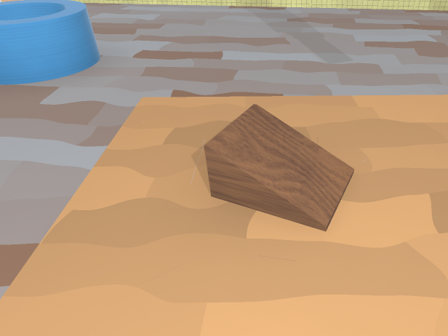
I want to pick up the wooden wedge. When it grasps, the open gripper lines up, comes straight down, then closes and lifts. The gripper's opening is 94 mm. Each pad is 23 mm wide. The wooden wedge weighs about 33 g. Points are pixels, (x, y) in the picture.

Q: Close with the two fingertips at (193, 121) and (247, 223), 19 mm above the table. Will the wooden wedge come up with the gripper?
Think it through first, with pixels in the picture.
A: Way in: clear.
The fingers overlap it by 11 mm from their tips.
They meet a corner or a slope.
That's too steep for friction to hold.
Answer: No.
